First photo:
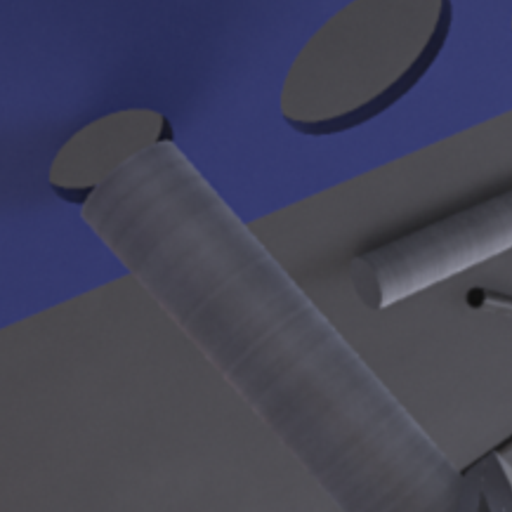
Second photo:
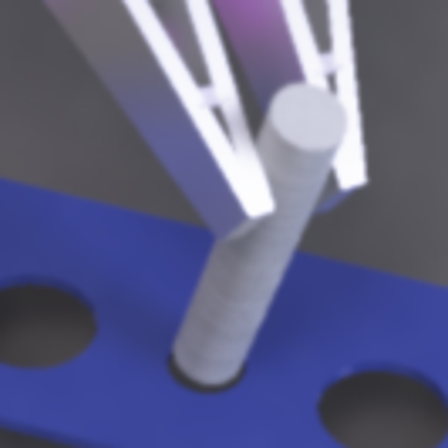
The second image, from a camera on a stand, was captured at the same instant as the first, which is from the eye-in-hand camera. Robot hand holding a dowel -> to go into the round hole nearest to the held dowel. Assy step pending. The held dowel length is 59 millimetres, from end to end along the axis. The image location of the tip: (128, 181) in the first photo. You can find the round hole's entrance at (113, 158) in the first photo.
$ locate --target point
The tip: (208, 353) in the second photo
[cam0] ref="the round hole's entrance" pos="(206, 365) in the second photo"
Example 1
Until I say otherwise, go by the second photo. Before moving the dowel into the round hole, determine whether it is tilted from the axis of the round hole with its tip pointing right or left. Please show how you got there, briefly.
Tip at (208, 353)
50 mm back along its center line: (292, 157)
If it were straight, that would be at (236, 79)
The difference has a component of 63.1 px right
At about 7.96 px/mm, that's 63.1 / 7.96 = 7.9 mm
Its tail end leans asin(7.9 / 50) = 9° that way, so its tip points left
=> left
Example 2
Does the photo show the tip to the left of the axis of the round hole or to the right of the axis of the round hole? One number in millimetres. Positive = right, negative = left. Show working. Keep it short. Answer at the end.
Tip at (208, 353), round hole at (206, 365)
Gap along the axis ≈ 2.5 mm
Pushed straight in, it lands at (206, 365)
Its miss has a component of 0.3 px right
Scale that way ≈ 7.05 px/mm
Offset = 0.3 / 7.05 = 0.0 mm
=> 0.0
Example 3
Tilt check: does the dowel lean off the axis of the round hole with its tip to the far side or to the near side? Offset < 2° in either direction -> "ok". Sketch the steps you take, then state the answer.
Tip at (208, 353)
50 mm back along its center line: (292, 157)
If it were straight, that would be at (236, 79)
The difference has a component of 59.6 px to the near side
At about 5.14 px/mm, that's 59.6 / 5.14 = 11.6 mm
Its tail end leans asin(11.6 / 50) = 13° that way, so its tip points to the far side
=> far side
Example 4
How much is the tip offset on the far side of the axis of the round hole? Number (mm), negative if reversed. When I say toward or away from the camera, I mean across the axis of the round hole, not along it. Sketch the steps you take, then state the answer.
The second photo: tip at (208, 353), round hole at (206, 365)
The first photo: tip at (128, 181), round hole at (113, 158)
Let g be the gap along the axis, d the offset away from the second photo's camera, and s the offset to the right in the second photo
s ≈ 0.0 mm
In the second photo it looks 1.7 mm out along the axis: 0.7 g + 0.72 d = 1.7
In the first photo it looks 2.2 mm out along the axis: 0.84 g - 0.54 d + 0.06 s = 2.2
Solving: g = 2.5 mm, d = -0.1 mm
=> -0.1
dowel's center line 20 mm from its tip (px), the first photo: (288, 362)
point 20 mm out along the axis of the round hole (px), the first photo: (238, 345)
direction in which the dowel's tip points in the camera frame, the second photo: [-0.22, 0.50, 0.84]
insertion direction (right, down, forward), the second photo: [-0.08, 0.71, 0.70]
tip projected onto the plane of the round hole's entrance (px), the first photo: (113, 158)
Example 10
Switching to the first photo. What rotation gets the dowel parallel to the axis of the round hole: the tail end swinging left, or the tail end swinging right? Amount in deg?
left, 8°
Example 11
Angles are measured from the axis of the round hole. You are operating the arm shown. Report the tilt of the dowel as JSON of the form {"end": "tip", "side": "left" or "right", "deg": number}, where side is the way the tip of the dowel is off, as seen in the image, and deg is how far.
{"end": "tip", "side": "left", "deg": 8}
